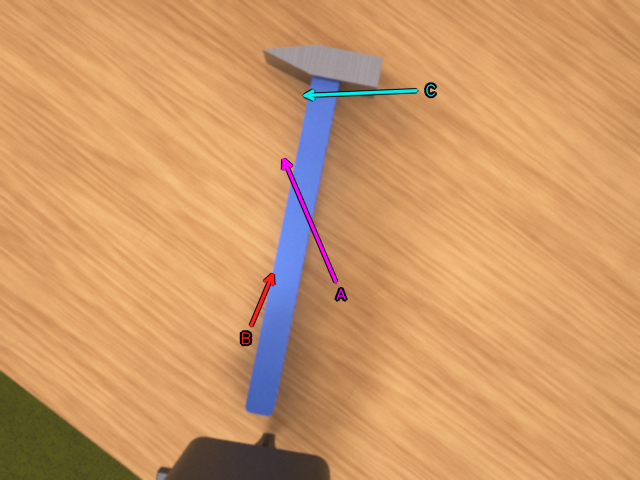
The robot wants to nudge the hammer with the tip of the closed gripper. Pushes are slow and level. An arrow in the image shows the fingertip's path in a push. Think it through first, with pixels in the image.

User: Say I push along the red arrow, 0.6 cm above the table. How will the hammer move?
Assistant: Center of mass: (326, 97)
Path: (251, 325) to (272, 275)
Looking along the push, its line passes 1.2 cm right of the center of mass.
The fingertip meets that side 79° from head-on, so it slides along it, and the force ends up near the center of mass.
Answer: It slides along with almost no turn.
